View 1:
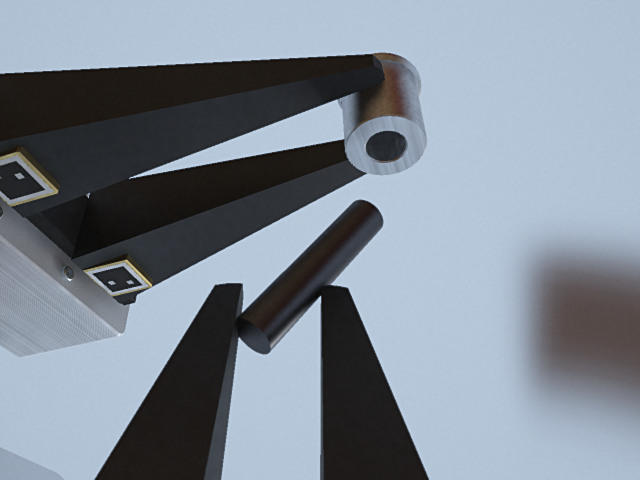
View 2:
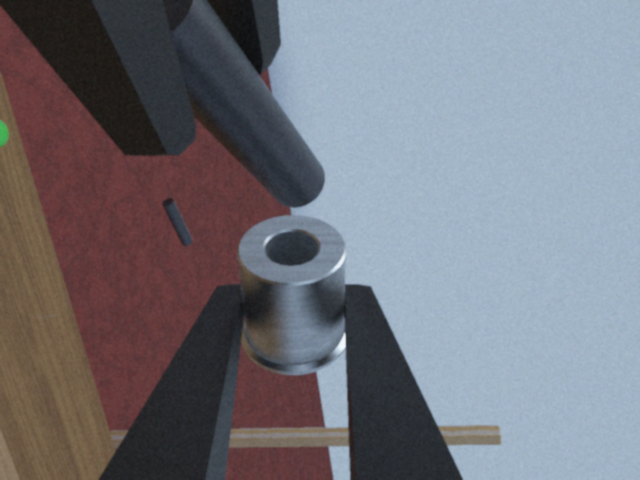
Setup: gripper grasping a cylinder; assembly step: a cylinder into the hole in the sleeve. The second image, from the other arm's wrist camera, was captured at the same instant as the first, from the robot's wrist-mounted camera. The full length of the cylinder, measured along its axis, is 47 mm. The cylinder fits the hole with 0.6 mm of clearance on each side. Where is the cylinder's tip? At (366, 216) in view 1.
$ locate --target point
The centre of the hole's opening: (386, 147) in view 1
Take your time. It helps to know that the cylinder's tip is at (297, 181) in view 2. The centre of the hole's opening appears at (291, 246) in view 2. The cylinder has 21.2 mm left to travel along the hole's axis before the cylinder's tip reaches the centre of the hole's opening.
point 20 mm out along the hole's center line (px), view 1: (393, 201)
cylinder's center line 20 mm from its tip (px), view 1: (323, 261)
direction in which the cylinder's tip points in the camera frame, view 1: [0.57, -0.56, 0.60]
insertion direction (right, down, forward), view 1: [-0.02, -0.78, 0.63]
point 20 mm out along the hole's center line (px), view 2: (288, 164)
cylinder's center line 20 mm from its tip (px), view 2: (252, 126)
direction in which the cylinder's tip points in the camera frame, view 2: [0.29, 0.31, 0.90]
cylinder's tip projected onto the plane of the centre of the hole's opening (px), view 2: (300, 271)
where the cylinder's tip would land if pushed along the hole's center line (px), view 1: (361, 158)
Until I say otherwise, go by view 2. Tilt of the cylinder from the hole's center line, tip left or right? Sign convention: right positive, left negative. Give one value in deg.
18.6
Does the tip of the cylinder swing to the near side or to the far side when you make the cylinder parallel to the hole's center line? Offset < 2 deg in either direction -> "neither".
near side
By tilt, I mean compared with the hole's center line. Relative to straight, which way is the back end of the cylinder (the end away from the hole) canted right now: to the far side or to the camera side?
Camera side
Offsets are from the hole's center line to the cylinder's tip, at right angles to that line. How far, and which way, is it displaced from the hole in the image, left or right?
2 mm right
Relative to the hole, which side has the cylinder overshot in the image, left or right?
Right
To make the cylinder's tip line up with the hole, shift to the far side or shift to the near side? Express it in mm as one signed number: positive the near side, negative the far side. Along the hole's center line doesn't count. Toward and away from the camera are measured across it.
-8
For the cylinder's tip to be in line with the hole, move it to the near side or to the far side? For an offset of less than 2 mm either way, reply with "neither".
far side
